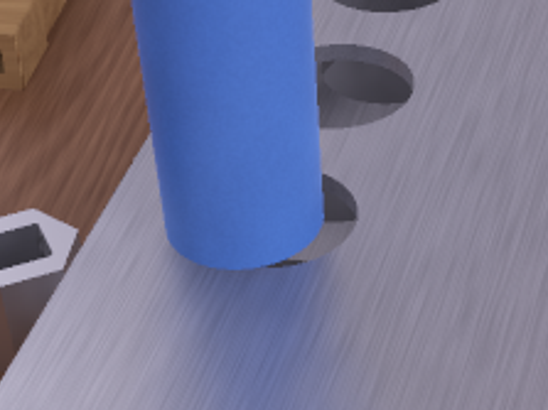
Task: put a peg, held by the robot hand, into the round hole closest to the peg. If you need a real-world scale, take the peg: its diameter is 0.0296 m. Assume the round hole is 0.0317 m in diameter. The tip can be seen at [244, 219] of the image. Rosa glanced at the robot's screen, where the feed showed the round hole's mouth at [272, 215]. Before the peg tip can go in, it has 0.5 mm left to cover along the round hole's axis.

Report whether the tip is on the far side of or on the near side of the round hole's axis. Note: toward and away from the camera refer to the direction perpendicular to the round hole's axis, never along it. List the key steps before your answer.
Tip at [244, 219], round hole at [272, 215]
Gap along the axis ≈ 0.5 mm
Pushed straight in, it lands at [244, 222]
Its miss has a component of 4.6 px to the near side
Scale that way ≈ 3.2 px/mm
Offset = 4.6 / 3.2 = 1.4 mm
Answer: Near side

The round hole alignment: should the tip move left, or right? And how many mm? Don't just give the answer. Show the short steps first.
Tip at [244, 219], round hole at [272, 215]
Gap along the axis ≈ 0.5 mm
Pushed straight in, it lands at [244, 222]
Its miss has a component of 28.6 px left
Scale that way ≈ 5.38 px/mm
Offset = 28.6 / 5.38 = 5.3 mm
Answer: Right, 5.3 mm

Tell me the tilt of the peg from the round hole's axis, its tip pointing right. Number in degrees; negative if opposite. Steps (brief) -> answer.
Tip at [244, 219]
30 mm back along its center line: [229, 74]
If it were straight, that would be at [233, 73]
The difference has a component of 4.1 px left
At about 5.85 px/mm, that's 4.1 / 5.85 = 0.7 mm
Its rear end leans asin(0.7 / 30) = 1° that way, so its tip points right
Answer: 1

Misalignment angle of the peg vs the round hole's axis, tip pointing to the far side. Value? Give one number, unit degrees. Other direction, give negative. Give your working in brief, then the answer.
If it were straight, the peg would be seen about 54° from end-on
It's seen about 54° from end-on
Its rear end leans 54 - 54 = 0°
Answer: 0
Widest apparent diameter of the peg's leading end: 159 px
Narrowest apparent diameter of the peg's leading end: 95 px
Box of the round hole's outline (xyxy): [188, 166, 357, 267]
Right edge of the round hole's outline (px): [357, 208]
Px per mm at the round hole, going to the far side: 3.2
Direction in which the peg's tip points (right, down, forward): [0.10, 0.65, 0.75]
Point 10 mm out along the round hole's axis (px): [270, 169]
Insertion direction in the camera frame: [0.08, 0.66, 0.75]
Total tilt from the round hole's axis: 1 deg
